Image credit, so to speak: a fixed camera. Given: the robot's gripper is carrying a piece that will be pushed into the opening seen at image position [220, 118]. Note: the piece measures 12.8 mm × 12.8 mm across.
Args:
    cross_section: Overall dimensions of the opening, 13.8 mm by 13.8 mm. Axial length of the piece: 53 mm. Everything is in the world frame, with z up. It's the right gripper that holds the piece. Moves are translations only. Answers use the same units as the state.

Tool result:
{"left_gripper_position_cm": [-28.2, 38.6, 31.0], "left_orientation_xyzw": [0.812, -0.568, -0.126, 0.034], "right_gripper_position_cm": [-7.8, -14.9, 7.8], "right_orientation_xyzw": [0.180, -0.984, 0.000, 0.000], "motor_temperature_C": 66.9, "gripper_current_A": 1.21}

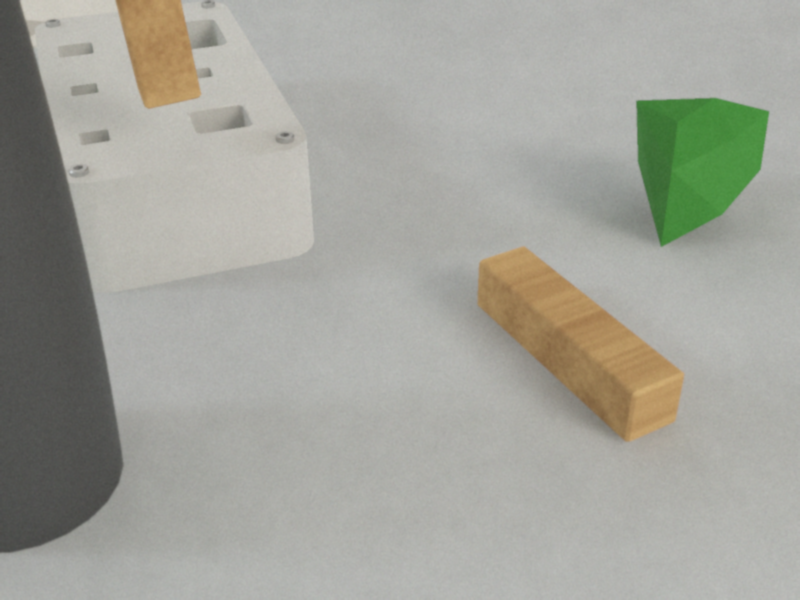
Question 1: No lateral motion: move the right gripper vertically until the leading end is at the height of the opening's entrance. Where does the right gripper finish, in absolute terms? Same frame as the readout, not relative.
[-7.8, -14.9, 6.5]
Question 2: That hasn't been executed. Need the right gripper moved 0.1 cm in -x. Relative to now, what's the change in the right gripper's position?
[-0.1, 0.0, 0.0]
